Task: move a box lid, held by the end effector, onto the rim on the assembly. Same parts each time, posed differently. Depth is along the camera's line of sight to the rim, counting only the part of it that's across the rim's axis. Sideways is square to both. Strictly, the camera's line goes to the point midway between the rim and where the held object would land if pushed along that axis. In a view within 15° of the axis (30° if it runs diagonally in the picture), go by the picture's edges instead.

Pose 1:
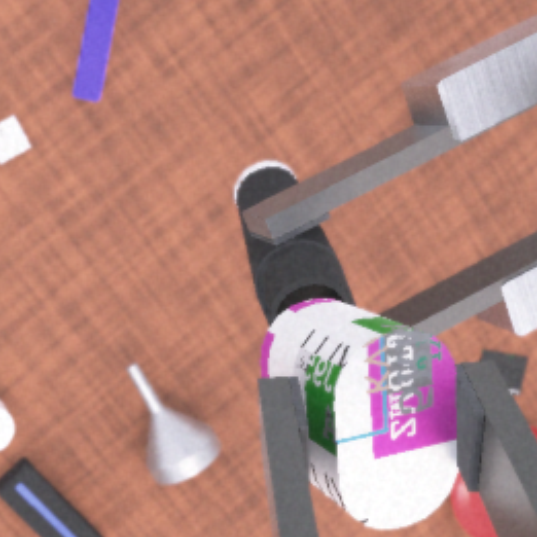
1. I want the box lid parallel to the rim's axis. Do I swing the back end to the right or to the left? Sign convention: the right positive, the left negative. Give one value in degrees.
-21
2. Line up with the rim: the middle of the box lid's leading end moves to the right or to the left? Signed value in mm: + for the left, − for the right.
-3.8
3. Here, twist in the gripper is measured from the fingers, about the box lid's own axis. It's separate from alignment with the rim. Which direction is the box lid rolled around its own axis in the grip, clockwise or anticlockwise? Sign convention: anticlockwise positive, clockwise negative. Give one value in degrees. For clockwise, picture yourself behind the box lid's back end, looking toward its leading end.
1
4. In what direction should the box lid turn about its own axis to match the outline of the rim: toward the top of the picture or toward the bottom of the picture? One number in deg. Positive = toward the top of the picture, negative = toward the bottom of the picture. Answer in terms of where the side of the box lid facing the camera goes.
-18

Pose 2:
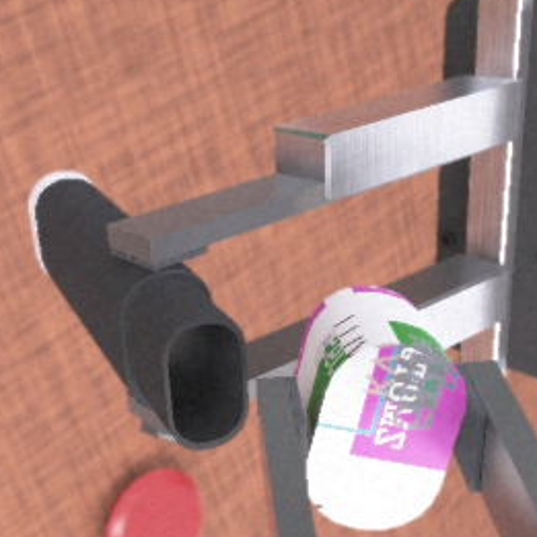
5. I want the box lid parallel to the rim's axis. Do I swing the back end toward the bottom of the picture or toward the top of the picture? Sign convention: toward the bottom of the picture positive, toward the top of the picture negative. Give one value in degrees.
-13
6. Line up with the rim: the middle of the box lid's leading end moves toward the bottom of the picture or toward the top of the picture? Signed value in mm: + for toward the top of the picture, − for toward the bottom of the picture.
-21.8
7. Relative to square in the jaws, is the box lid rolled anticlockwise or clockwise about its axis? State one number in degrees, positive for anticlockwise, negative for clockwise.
-16
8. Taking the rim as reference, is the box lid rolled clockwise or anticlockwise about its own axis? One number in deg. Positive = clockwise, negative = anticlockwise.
16

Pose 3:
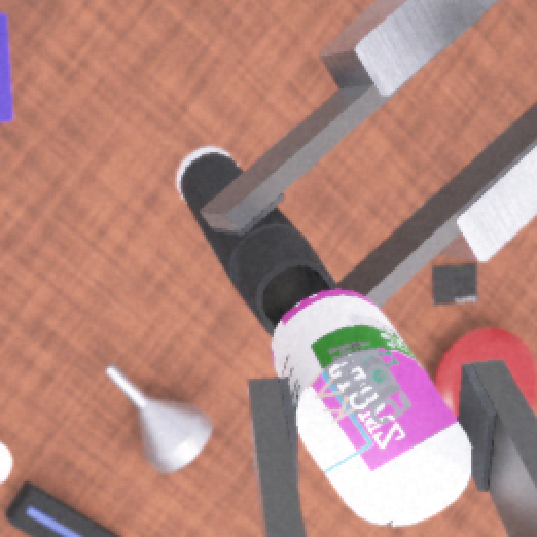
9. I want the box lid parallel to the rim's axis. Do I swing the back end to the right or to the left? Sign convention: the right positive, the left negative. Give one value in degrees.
5
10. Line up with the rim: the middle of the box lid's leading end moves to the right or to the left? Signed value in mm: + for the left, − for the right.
0.2
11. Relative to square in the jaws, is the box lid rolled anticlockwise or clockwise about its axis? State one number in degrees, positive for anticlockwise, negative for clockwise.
29
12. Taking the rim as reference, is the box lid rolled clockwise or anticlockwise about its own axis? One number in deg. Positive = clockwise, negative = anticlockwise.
1

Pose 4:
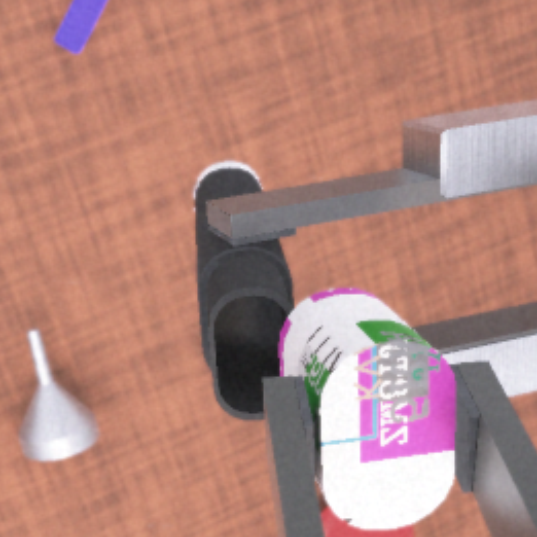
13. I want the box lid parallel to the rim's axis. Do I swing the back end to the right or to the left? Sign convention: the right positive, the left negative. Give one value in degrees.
-8
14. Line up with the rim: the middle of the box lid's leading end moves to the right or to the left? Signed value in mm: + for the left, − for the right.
15.1
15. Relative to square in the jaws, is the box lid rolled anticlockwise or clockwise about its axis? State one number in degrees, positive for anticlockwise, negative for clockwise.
0
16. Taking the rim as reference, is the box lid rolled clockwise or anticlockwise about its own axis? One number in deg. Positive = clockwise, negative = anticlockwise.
0

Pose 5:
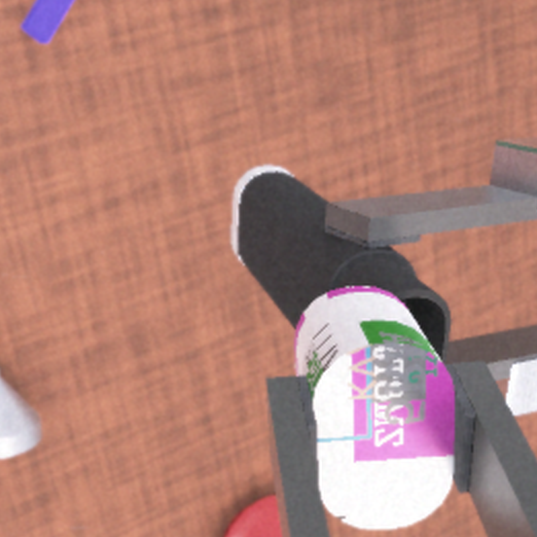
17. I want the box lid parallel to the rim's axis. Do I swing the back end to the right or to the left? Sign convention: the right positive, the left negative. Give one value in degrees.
7
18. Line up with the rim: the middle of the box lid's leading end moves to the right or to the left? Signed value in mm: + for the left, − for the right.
-9.4
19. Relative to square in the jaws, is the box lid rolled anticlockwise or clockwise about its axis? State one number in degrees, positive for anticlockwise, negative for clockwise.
0
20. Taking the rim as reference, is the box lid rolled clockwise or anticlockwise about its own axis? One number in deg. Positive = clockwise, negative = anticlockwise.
-6
